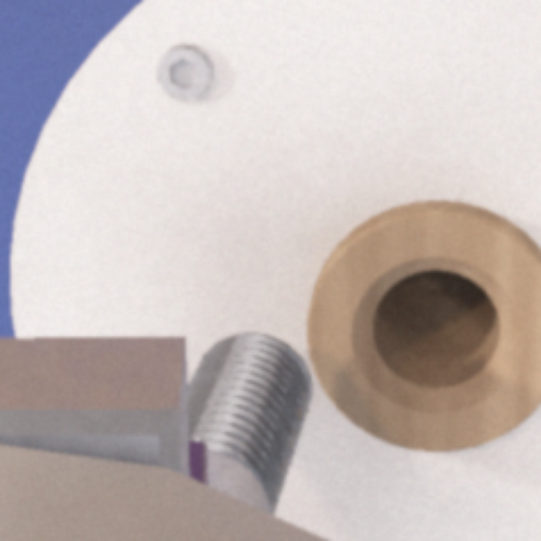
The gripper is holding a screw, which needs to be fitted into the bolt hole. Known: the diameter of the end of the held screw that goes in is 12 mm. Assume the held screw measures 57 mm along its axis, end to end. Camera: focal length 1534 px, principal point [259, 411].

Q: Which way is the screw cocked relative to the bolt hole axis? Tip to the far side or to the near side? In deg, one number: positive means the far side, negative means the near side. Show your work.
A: If it were straight, the screw would be seen about 24° from end-on
It's seen about 24° from end-on
Its rear end leans 24 - 24 = 0°
So: 0

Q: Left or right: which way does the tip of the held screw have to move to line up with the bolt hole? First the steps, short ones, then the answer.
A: Tip at [254, 385], bolt hole at [435, 336]
Gap along the axis ≈ 8.6 mm
Pushed straight in, it lands at [265, 352]
Its miss has a component of 163.9 px left
Scale that way ≈ 9.72 px/mm
Offset = 163.9 / 9.72 = 16.9 mm
So: Right

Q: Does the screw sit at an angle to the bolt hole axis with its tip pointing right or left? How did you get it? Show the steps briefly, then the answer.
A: Tip at [254, 385]
20 mm back along its center line: [217, 472]
If it were straight, that would be at [224, 475]
The difference has a component of 7.5 px left
At about 11.46 px/mm, that's 7.5 / 11.46 = 0.7 mm
Its rear end leans asin(0.7 / 20) = 2° that way, so its tip points right
So: Right

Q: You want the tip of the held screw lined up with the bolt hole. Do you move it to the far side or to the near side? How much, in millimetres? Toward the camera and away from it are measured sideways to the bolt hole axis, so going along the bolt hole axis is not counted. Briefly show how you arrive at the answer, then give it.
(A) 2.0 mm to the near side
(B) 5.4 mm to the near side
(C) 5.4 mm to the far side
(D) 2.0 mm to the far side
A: Tip at [254, 385], bolt hole at [435, 336]
Gap along the axis ≈ 8.6 mm
Pushed straight in, it lands at [265, 352]
Its miss has a component of 48.4 px to the far side
Scale that way ≈ 9.01 px/mm
Offset = 48.4 / 9.01 = 5.4 mm
So: B
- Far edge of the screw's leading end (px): [245, 437]
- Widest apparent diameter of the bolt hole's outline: 129 px
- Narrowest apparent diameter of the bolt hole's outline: 119 px
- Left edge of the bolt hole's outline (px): [372, 324]
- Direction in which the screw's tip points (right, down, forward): [0.16, -0.39, 0.91]
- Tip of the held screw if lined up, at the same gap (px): [433, 369]
